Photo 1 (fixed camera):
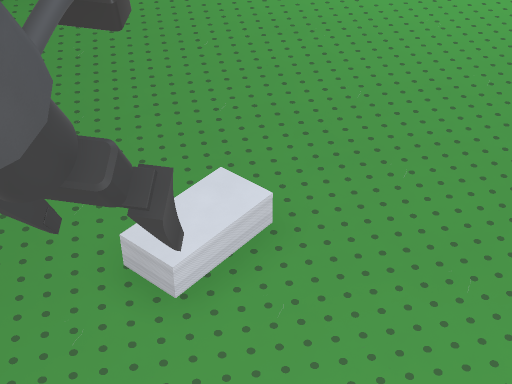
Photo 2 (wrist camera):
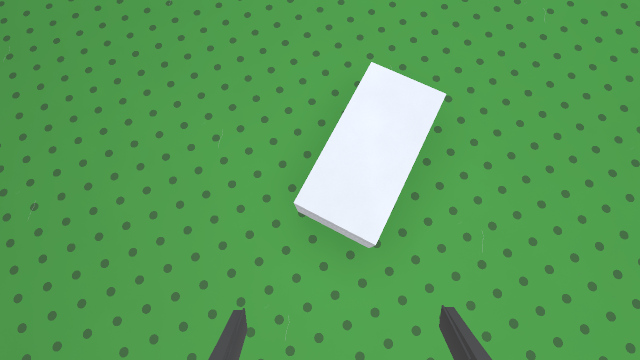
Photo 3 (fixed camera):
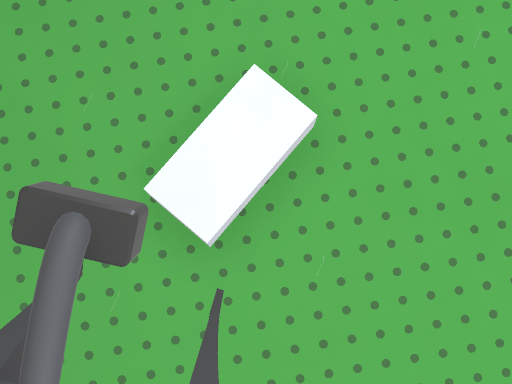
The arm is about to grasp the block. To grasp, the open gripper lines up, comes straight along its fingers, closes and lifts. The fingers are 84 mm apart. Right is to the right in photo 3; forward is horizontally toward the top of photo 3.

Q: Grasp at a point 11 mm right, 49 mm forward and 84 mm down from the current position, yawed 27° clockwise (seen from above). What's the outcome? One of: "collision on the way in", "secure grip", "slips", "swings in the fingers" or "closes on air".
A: secure grip
